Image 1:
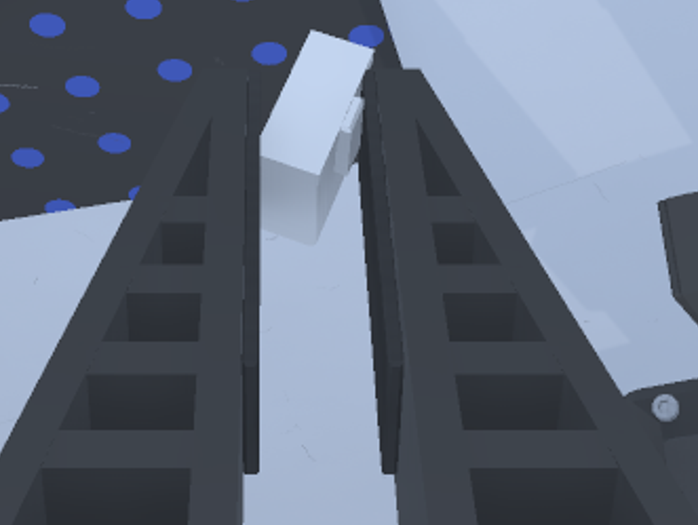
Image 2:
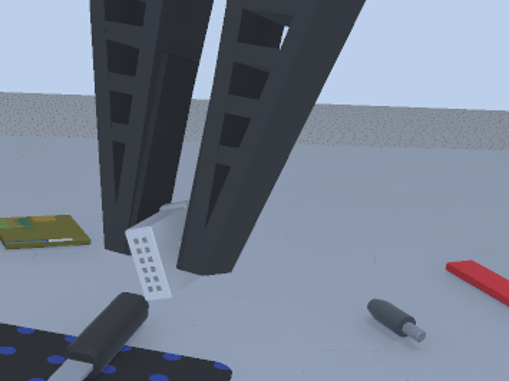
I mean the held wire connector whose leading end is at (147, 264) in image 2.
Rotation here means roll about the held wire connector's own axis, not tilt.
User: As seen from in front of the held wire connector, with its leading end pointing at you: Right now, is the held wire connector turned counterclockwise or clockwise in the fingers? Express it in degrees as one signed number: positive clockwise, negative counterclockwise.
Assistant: -22
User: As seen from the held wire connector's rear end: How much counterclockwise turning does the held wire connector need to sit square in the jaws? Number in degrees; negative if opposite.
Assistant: 22
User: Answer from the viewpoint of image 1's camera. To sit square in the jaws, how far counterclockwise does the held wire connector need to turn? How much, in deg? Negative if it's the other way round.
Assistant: 22
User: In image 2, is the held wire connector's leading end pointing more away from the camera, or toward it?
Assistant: toward
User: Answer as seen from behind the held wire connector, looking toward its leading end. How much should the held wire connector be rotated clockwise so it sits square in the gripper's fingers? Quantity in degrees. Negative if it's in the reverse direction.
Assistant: -22
